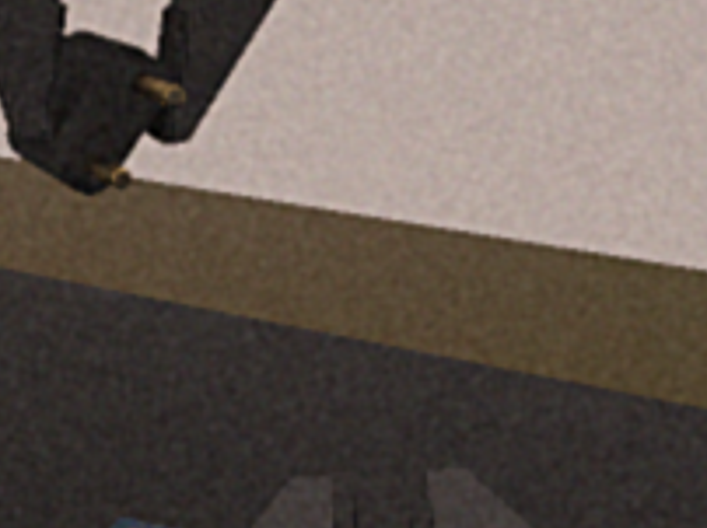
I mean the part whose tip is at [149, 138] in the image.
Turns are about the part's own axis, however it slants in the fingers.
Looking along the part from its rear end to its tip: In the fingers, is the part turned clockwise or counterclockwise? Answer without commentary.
Counterclockwise
